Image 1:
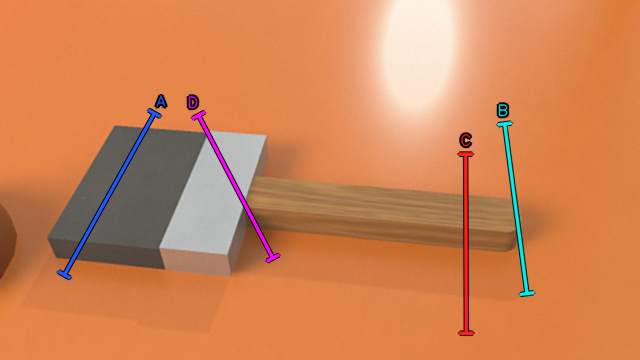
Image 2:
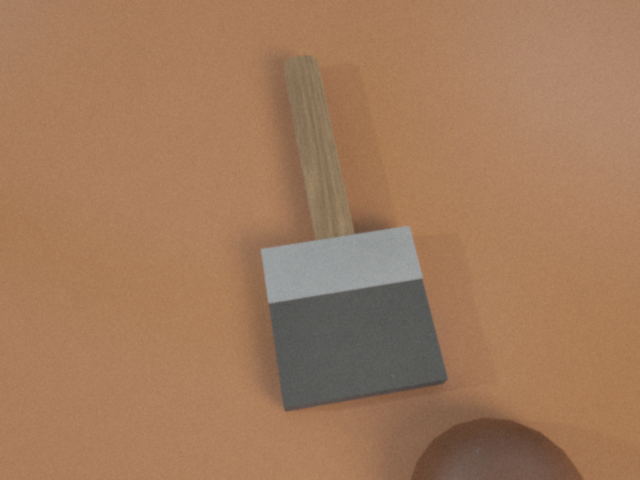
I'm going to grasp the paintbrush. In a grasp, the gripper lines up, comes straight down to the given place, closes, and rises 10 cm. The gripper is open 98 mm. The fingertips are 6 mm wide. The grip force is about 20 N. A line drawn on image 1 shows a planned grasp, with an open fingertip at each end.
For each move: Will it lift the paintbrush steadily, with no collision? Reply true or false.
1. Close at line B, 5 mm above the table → false
